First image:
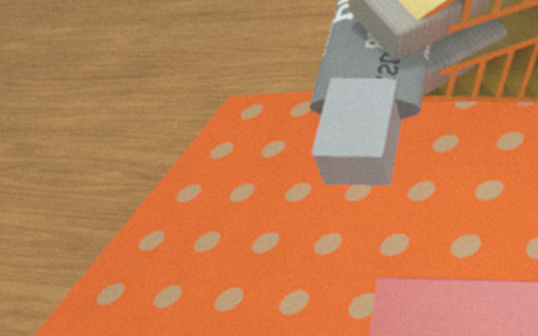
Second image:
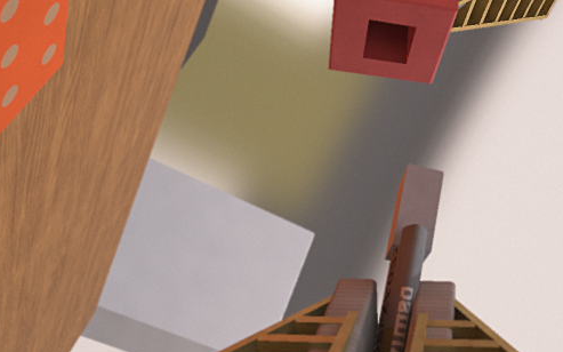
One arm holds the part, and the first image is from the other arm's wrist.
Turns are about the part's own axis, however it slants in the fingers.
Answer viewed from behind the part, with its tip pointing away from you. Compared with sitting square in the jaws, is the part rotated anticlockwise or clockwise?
clockwise

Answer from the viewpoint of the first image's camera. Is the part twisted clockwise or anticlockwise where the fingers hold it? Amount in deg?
14° anticlockwise

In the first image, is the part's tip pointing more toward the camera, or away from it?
toward
